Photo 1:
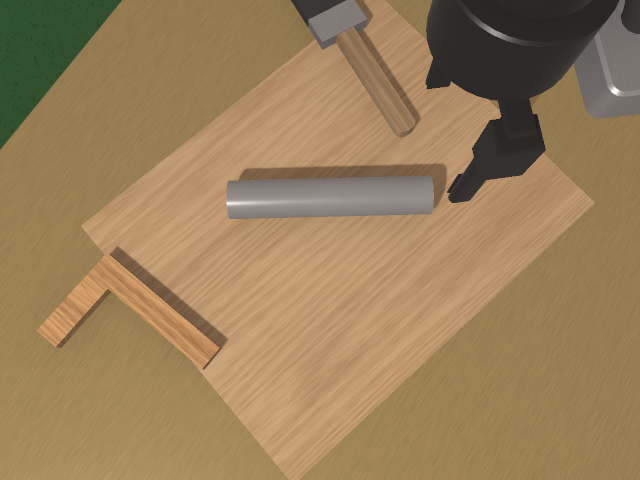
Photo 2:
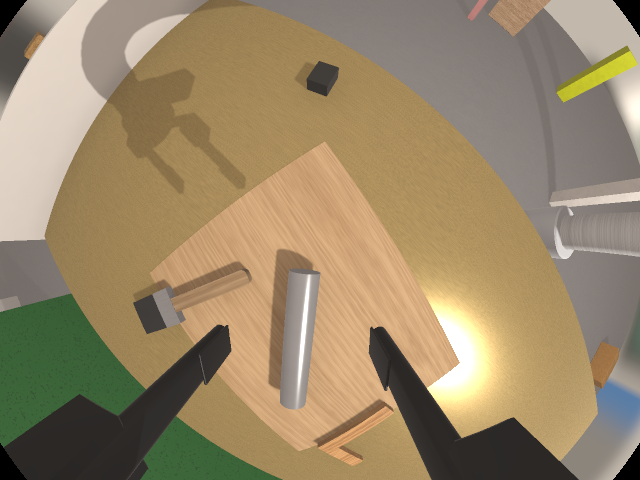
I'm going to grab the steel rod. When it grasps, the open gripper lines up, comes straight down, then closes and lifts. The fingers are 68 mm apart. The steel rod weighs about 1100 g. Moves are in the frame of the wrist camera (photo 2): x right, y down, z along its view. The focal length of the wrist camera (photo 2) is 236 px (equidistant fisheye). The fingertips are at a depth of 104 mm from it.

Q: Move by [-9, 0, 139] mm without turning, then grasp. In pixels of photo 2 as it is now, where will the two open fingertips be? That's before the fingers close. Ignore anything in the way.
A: [269, 285] and [333, 285]

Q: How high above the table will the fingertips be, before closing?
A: 12 mm

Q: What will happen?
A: It swings in the fingers, since they grip too far from its center of mass.
